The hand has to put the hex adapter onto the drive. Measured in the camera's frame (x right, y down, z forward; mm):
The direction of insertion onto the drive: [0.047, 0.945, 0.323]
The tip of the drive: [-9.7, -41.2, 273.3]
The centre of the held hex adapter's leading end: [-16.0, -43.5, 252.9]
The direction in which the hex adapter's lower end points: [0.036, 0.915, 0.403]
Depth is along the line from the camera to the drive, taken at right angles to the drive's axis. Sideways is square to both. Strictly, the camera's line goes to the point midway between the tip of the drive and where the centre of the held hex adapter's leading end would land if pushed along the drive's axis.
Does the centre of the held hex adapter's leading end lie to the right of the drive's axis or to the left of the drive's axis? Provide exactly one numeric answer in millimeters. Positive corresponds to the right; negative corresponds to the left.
-7.0
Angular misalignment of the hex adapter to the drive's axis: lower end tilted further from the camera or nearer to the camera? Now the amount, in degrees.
5 degrees further
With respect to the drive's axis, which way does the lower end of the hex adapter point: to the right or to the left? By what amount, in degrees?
0 degrees
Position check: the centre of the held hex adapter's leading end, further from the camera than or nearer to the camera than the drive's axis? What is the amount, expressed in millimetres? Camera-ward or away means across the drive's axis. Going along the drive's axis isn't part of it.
18.2 mm nearer
